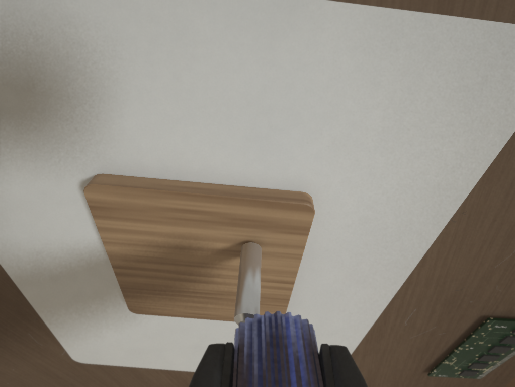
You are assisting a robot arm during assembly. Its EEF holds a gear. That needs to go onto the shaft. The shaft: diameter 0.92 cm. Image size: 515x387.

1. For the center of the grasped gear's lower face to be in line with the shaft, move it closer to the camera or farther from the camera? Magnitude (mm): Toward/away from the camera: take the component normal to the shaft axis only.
farther, 11 mm
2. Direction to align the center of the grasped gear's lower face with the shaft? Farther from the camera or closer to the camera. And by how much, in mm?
farther, 11 mm
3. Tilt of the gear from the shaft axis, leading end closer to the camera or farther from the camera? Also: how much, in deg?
farther, 4°
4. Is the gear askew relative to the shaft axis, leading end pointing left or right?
left
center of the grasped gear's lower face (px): (274, 334)
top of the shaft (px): (246, 324)
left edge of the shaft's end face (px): (238, 324)
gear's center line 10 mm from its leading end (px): (276, 370)
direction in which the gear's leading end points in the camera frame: [-0.01, -0.57, 0.82]
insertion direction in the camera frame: [0.04, -0.62, 0.78]
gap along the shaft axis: 8 mm
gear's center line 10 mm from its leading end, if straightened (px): (275, 371)
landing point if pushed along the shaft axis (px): (274, 309)
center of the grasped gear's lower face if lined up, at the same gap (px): (244, 349)
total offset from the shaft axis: 14 mm
